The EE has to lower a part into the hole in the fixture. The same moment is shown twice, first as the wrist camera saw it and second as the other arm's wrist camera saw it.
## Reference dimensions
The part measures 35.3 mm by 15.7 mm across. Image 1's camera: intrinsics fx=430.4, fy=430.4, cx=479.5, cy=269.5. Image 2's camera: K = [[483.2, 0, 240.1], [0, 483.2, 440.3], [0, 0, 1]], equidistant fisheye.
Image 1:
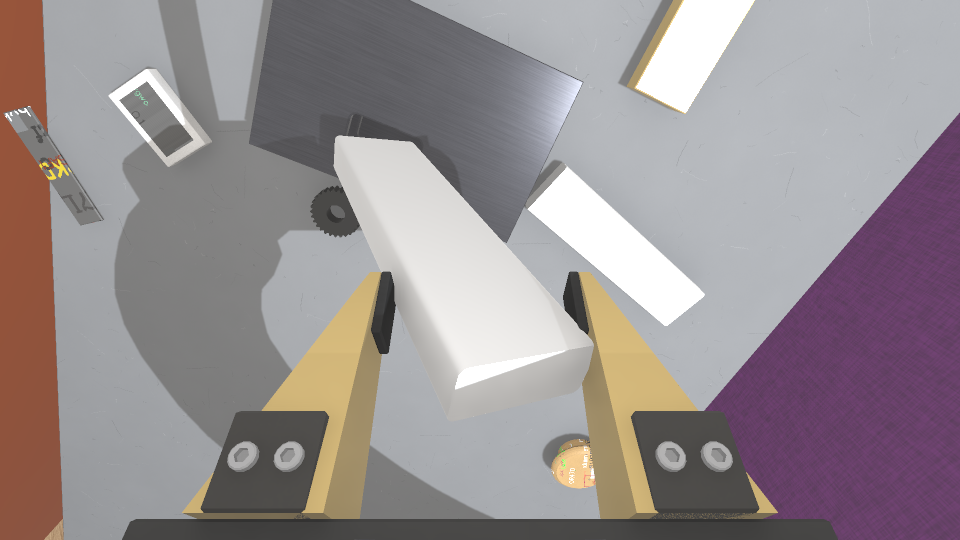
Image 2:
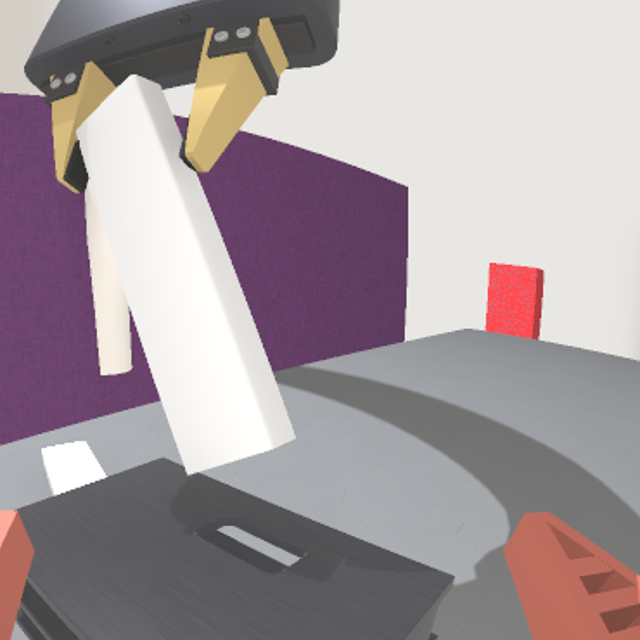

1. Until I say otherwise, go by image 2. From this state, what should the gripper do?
Tilt the part's rear end 19 degrees right and 19 degrees closer to the camera, pivoting on its tip. Twist it 11 degrees clockwise, as seen from its rear end. Move the part 2.6 mm right. Then slide it straight in.
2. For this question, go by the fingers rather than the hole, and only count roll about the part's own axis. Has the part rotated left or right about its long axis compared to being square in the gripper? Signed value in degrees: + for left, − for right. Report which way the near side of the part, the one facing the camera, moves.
14
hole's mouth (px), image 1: [382, 144]
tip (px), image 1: [375, 156]
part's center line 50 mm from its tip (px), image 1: [408, 205]
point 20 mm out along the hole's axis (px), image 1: [374, 152]
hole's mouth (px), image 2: [248, 540]
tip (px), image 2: [239, 457]
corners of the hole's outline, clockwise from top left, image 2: [192, 530], [228, 512], [309, 549], [273, 574]
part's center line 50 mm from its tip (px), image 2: [187, 308]
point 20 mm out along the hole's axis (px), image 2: [248, 487]
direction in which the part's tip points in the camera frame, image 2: [0.34, 0.94, 0.02]
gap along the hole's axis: 29.9 mm
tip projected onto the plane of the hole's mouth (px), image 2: [241, 539]
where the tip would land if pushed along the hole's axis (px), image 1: [387, 143]
